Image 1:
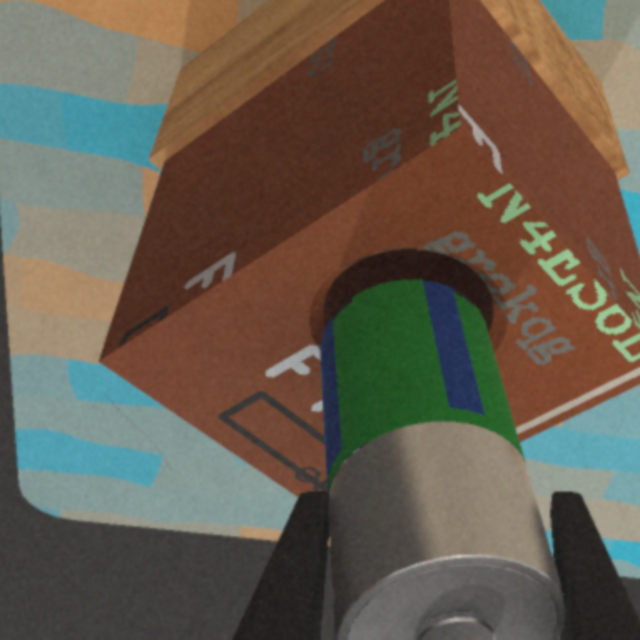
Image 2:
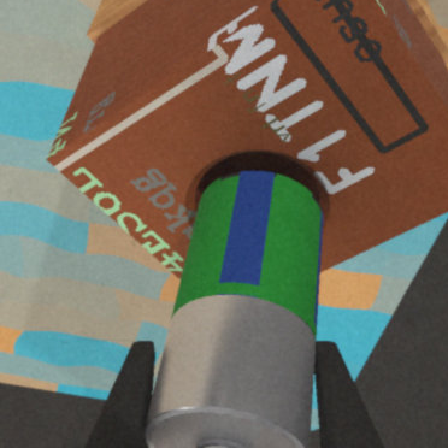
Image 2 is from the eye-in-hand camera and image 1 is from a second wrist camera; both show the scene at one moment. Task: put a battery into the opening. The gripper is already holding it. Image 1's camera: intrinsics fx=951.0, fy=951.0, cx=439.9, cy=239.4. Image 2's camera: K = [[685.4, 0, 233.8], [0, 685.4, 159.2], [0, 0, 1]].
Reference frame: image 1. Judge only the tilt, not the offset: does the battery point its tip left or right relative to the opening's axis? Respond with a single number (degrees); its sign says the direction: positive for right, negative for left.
-6.0

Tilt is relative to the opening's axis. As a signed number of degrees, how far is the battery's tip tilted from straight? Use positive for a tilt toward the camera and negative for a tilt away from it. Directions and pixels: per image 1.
-6.3°

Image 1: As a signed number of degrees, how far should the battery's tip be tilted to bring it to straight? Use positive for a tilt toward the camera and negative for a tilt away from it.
+6.3°

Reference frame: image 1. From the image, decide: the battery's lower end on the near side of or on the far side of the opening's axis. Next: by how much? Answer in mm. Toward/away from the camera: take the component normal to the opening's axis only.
far side, 1 mm

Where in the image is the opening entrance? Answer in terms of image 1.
[409, 323]

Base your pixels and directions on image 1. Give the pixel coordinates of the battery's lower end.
[404, 346]

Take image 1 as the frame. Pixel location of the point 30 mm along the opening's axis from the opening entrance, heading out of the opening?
[410, 483]

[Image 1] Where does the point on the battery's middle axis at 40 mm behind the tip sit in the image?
[440, 560]

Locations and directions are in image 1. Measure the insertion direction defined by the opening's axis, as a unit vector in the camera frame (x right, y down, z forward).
[-0.03, -0.64, 0.77]

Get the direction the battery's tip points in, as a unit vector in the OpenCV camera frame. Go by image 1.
[-0.14, -0.55, 0.83]

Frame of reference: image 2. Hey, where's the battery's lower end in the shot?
[260, 214]

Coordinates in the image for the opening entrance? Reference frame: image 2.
[257, 208]

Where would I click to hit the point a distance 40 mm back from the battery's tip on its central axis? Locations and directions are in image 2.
[234, 391]

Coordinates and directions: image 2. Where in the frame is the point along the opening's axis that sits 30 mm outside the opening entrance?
[256, 318]

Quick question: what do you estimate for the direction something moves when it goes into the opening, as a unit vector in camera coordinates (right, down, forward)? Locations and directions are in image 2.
[0.03, -0.60, 0.80]

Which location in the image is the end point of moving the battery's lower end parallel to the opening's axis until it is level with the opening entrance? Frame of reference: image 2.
[260, 203]

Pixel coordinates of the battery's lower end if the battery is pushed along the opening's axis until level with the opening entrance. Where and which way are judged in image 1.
[404, 329]
